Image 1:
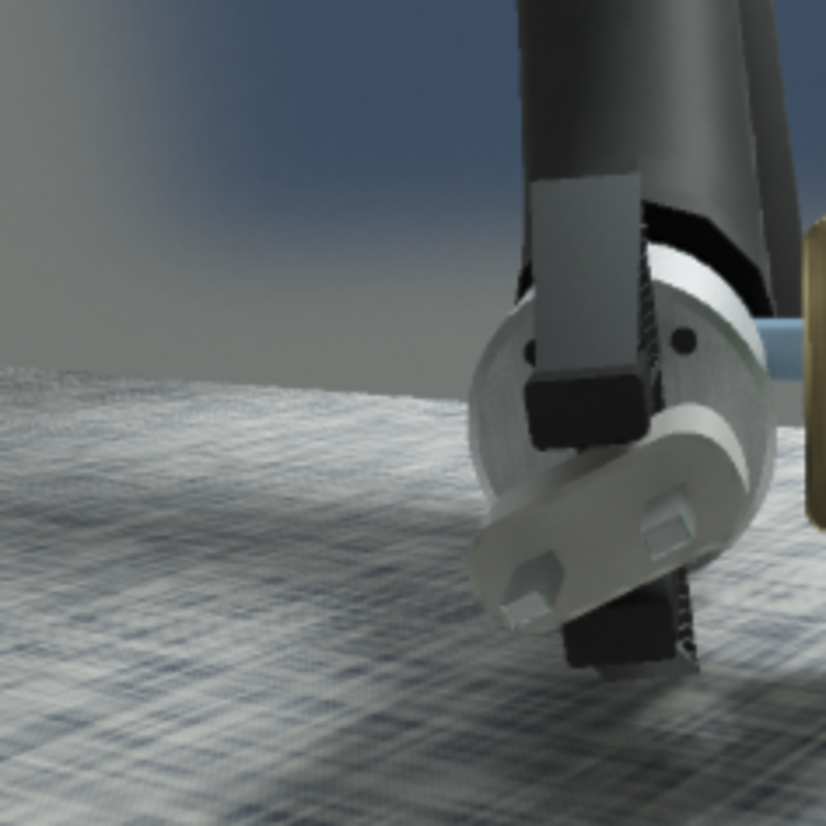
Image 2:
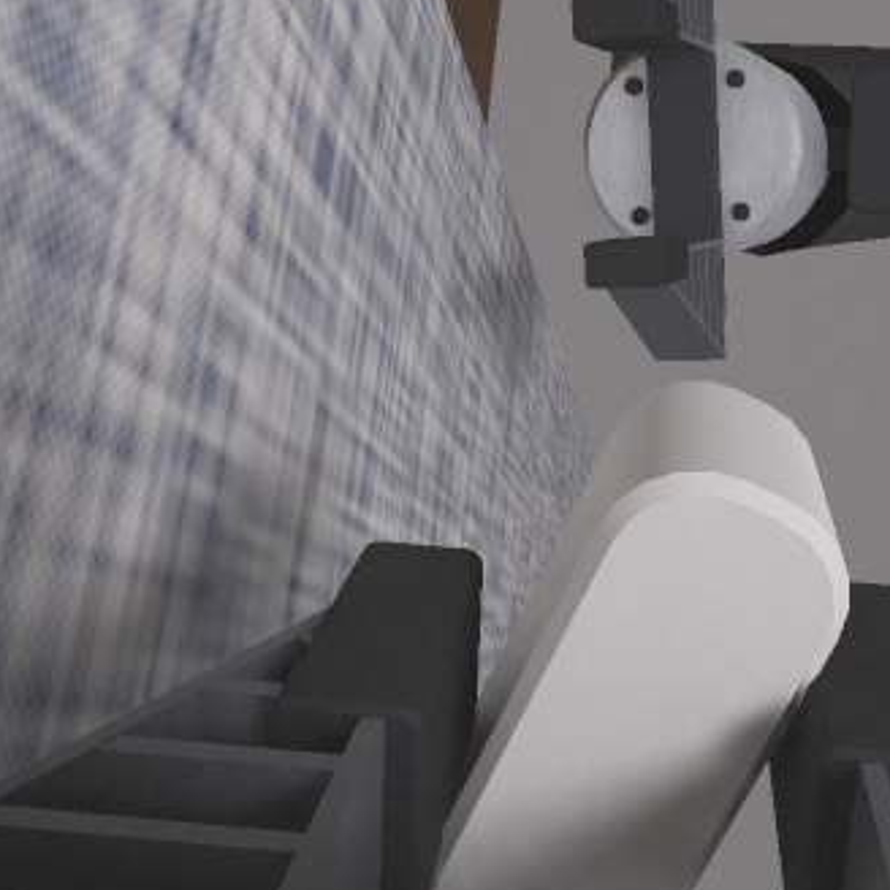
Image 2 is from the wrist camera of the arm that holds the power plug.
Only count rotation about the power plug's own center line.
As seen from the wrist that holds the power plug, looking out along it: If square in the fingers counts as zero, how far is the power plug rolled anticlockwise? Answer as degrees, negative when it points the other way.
-21
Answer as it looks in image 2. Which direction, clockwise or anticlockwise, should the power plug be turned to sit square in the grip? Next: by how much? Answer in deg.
21 degrees anticlockwise
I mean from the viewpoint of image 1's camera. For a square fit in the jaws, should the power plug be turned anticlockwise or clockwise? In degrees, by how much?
21 degrees clockwise
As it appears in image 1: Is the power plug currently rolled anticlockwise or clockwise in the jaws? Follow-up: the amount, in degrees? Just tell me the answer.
21 degrees anticlockwise
